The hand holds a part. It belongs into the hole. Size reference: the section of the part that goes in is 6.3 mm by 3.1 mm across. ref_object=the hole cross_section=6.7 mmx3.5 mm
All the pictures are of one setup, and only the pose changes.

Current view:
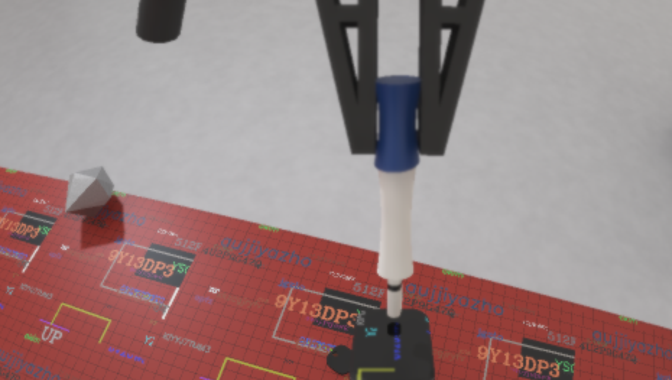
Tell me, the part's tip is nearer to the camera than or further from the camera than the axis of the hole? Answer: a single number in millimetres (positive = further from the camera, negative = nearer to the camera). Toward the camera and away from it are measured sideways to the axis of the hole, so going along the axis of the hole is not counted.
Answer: -5.2
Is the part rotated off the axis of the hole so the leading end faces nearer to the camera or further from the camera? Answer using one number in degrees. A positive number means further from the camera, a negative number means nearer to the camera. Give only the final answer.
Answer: +1.6
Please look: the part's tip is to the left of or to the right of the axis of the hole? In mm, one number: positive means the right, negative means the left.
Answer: +0.1
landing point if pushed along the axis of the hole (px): x=394, y=340
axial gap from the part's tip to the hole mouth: 8.5 mm

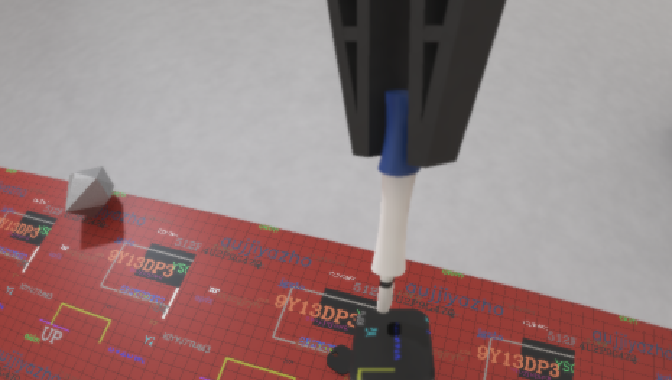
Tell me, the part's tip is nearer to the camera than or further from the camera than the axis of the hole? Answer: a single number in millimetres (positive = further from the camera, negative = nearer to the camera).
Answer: +3.0
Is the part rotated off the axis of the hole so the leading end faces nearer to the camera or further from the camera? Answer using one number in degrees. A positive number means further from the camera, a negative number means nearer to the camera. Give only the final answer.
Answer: -0.6
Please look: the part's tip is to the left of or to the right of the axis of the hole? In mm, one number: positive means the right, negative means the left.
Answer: -2.6
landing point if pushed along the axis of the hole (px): x=384, y=322
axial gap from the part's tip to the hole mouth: 4.8 mm

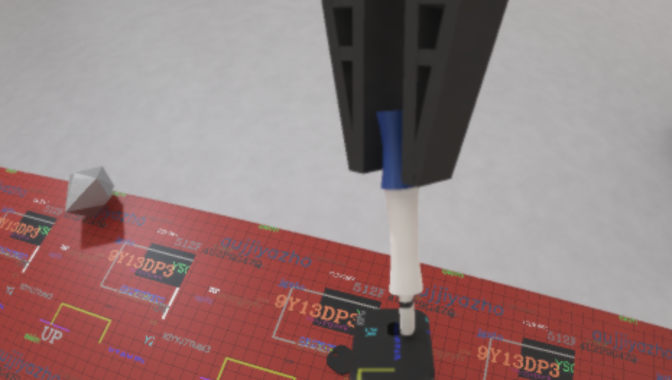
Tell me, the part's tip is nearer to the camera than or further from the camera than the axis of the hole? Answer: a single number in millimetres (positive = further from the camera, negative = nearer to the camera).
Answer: -1.5
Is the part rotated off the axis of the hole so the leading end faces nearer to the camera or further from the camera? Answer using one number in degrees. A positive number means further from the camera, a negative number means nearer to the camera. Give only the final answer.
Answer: -9.7
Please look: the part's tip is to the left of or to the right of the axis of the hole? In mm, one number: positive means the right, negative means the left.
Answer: +3.5
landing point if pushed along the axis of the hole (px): x=407, y=332
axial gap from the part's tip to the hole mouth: 0.6 mm

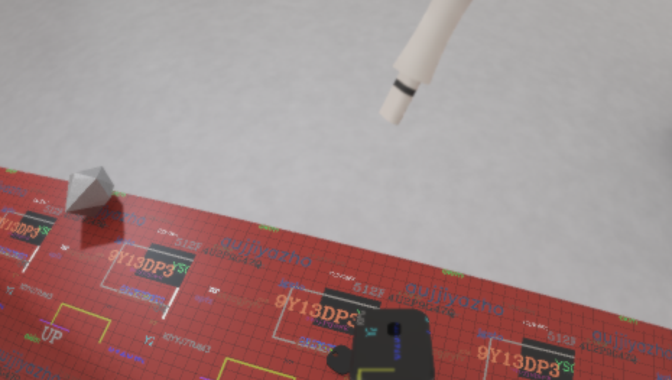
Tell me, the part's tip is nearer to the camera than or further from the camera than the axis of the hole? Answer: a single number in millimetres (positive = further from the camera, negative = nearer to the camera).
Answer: +1.5
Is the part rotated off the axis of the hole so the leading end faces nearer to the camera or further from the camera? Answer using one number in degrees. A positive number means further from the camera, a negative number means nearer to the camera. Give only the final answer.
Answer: +5.2
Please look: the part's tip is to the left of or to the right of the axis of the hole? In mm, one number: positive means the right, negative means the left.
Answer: -1.3
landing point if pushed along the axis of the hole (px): x=389, y=325
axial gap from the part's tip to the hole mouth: 52.9 mm

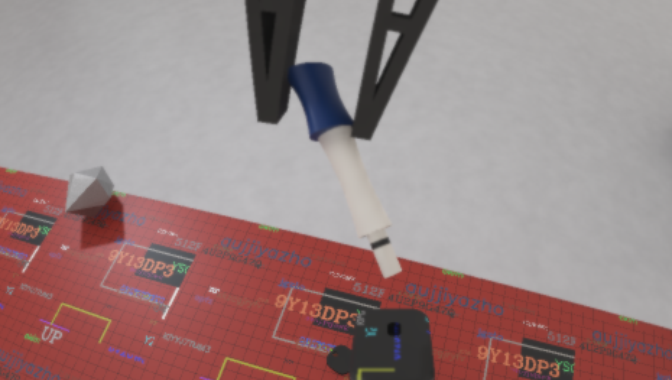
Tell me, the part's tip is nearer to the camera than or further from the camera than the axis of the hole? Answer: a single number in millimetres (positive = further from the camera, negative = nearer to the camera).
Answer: -2.7
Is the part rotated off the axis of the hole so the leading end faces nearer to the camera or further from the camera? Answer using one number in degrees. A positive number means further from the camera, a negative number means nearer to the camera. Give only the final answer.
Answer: -23.6
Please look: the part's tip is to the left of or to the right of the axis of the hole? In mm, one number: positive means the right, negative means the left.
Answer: -0.3
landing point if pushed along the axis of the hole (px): x=393, y=334
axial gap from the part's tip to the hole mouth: 17.0 mm
